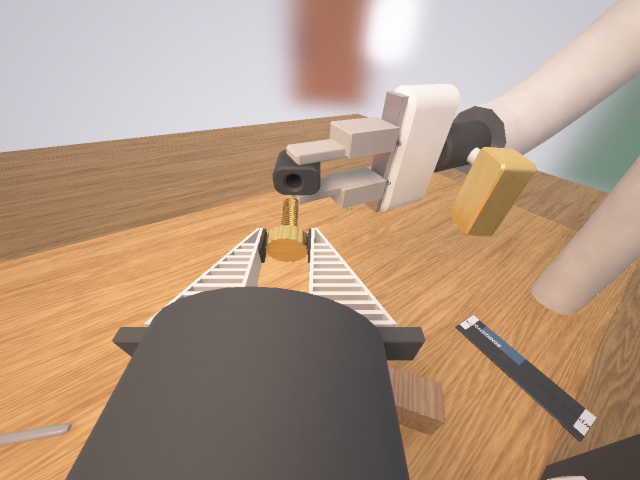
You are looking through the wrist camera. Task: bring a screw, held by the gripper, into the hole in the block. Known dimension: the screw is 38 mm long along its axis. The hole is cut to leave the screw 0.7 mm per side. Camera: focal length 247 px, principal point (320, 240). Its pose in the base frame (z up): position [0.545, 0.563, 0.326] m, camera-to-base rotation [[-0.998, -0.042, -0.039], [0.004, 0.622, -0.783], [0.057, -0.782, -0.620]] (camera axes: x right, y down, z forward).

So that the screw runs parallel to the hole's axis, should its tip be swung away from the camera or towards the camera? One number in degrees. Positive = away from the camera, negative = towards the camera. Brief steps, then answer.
If it were straight, the screw would be seen about 34° from end-on
It's seen about 45° from end-on
Its rear end leans 45 - 34 = 11° away from the camera, so its tip points towards the camera
Answer: 11

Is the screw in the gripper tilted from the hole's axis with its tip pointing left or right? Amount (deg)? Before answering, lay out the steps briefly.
Tip at (291, 201)
30 mm back along its center line: (287, 239)
If it were straight, that would be at (286, 232)
The difference has a component of 2.3 px right
At about 1.78 px/mm, that's 2.3 / 1.78 = 1.3 mm
Its rear end leans asin(1.3 / 30) = 2° that way, so its tip points left
Answer: 2 deg left

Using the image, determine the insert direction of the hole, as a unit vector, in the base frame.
[0.00, -1.00, 0.08]

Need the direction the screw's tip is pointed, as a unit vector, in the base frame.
[0.02, -0.96, 0.26]

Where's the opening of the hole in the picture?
(293, 182)

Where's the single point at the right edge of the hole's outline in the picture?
(301, 184)

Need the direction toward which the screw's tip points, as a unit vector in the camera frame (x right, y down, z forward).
[-0.01, -0.81, 0.59]

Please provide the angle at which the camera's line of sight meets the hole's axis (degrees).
30

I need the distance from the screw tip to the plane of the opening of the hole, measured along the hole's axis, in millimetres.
20.5

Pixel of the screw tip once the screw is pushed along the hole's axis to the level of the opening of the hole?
(293, 185)
